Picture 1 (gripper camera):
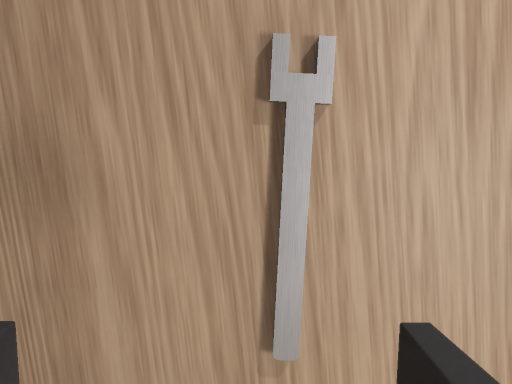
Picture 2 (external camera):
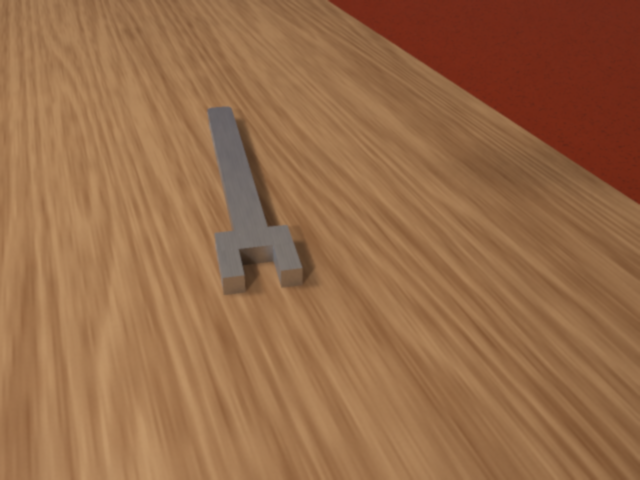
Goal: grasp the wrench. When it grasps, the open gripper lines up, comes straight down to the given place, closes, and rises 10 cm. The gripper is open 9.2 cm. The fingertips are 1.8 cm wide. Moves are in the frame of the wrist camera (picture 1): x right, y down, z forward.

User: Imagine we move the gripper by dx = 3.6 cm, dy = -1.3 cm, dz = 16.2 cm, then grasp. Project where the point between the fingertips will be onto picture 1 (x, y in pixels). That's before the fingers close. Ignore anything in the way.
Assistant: (294, 234)

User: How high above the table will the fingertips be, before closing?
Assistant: 0.8 cm

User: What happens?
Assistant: It's held firmly, and lifts cleanly.

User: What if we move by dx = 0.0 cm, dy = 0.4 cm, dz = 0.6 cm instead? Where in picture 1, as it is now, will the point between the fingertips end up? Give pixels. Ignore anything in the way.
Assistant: (211, 362)

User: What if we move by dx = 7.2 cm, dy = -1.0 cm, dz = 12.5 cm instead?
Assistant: (364, 246)

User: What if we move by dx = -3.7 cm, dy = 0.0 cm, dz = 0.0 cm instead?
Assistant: (58, 357)
